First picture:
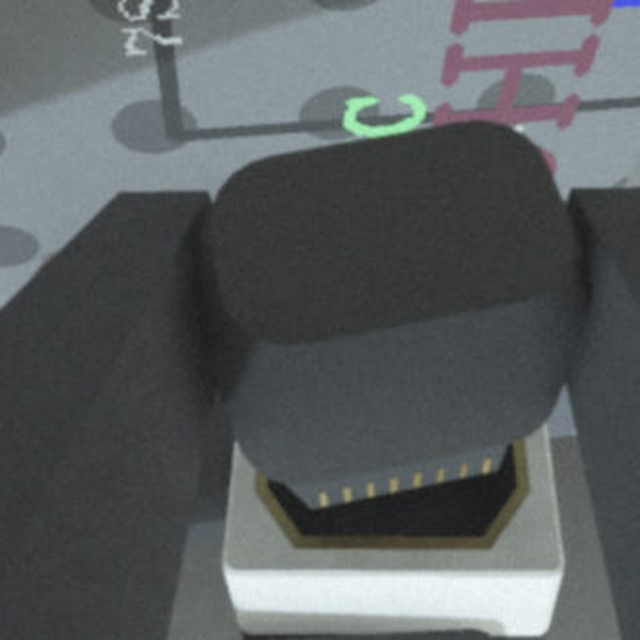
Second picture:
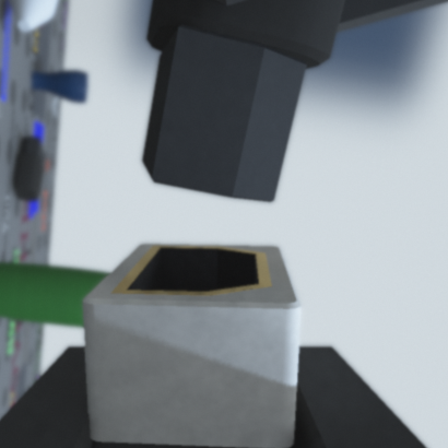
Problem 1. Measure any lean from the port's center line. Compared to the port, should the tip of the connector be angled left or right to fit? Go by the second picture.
Right.
